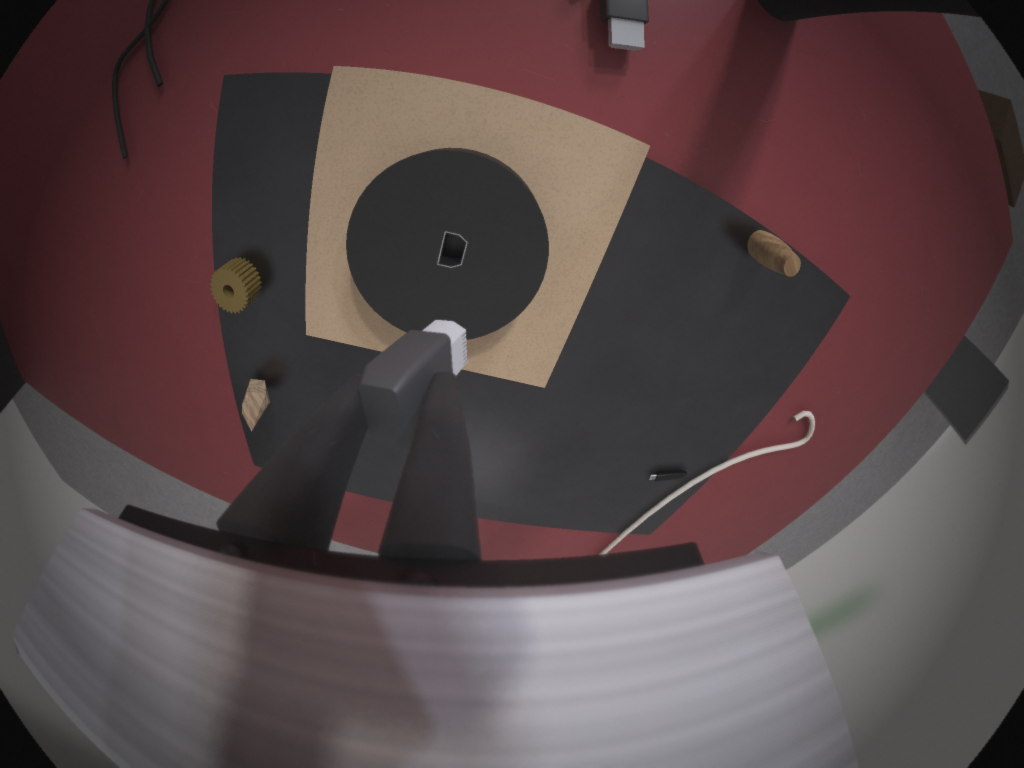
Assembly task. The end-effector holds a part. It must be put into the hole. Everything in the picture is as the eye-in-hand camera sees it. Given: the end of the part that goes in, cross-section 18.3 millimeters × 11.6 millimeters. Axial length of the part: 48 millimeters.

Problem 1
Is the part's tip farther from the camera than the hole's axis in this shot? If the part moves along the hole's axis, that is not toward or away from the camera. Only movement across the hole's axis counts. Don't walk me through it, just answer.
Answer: Yes
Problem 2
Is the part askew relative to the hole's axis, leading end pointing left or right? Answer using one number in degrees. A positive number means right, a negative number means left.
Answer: 18
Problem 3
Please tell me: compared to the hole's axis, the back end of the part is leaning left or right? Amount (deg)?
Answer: 18° left
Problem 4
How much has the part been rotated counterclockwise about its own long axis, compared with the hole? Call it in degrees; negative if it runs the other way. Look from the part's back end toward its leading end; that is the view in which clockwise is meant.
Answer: 17
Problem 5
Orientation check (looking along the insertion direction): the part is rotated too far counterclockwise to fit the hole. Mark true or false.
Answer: True
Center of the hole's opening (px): (452,250)
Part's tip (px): (452,344)
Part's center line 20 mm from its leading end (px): (427,369)
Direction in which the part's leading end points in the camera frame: [0.26, -0.49, 0.83]
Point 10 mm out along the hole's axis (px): (450,256)
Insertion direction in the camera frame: [-0.03, -0.63, 0.78]
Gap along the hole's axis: 81 mm
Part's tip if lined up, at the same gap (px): (427,323)
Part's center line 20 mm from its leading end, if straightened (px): (445,377)
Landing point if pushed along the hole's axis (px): (468,265)
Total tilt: 19°
